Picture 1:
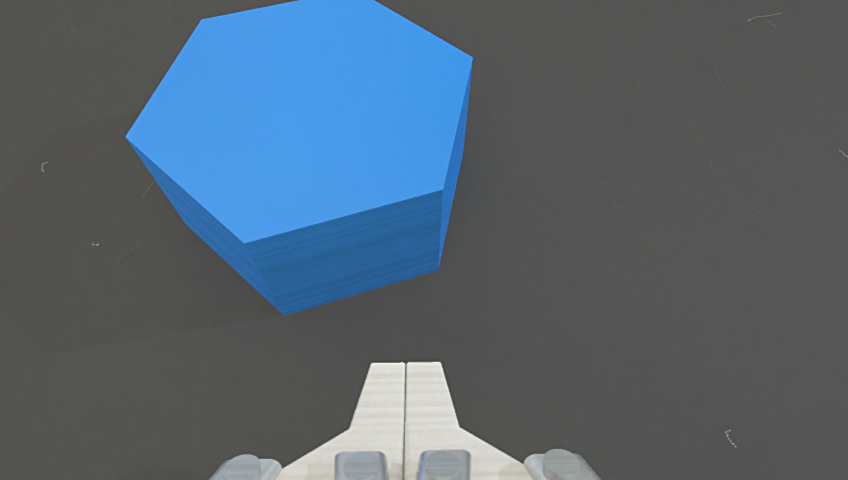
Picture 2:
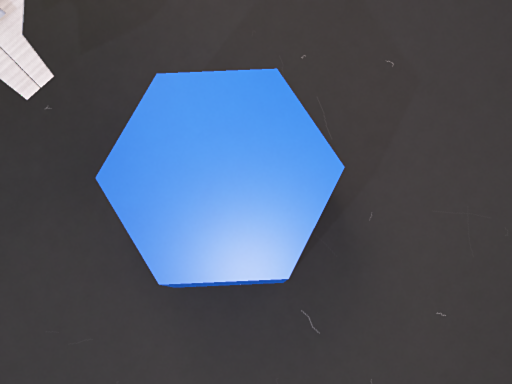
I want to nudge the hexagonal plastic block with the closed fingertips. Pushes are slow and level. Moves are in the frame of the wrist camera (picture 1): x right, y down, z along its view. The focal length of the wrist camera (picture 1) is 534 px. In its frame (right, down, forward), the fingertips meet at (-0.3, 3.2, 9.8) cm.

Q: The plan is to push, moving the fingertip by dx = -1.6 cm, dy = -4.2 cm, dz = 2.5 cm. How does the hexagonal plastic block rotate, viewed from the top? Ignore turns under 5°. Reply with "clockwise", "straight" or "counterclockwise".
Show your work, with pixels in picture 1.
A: The push goes from (407, 416) to (340, 199).
In picture 1, it goes mostly up.
The center of mass is at (321, 146). Projected to the push's height, it's at (315, 122).
The push's line passes through the center of mass.
Pushing up, through the center of mass, slides it with almost no turn.
Answer: straight

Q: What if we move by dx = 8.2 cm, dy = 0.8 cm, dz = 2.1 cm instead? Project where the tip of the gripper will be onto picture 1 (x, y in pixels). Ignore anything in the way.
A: (776, 422)
